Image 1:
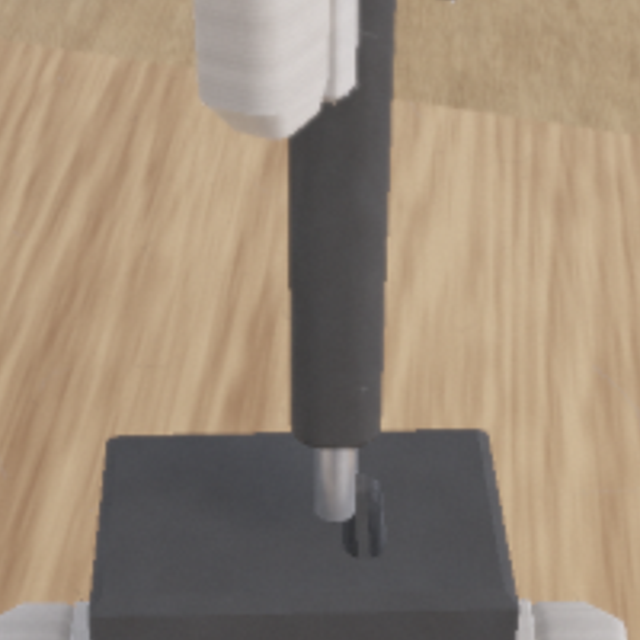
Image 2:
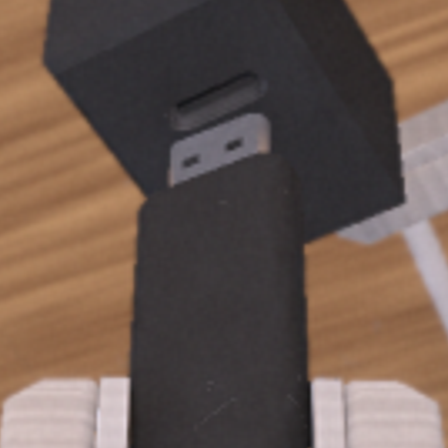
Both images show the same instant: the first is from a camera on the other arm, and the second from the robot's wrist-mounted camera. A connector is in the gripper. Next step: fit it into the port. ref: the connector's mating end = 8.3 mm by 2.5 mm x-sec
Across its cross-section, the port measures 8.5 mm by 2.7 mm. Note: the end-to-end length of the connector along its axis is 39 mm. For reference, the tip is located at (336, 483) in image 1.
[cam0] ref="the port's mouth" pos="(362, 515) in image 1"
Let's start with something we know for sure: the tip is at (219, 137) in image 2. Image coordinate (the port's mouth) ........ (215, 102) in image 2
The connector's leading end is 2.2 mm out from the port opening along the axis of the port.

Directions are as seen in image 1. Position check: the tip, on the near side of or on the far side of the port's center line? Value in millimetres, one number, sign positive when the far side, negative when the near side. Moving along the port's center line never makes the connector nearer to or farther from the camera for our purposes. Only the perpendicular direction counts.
0.5

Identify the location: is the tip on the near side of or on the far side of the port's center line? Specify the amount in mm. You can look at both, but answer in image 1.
Far side, 0.5 mm
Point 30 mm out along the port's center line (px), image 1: (374, 62)
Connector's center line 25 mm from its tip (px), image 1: (340, 110)
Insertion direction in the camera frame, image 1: [0.02, 0.73, 0.68]
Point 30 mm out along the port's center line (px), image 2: (212, 380)
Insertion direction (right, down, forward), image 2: [0.02, -0.74, 0.67]
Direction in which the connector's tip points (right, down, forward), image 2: [0.02, -0.74, 0.67]
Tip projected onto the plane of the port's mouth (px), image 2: (220, 120)
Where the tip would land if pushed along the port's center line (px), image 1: (335, 510)
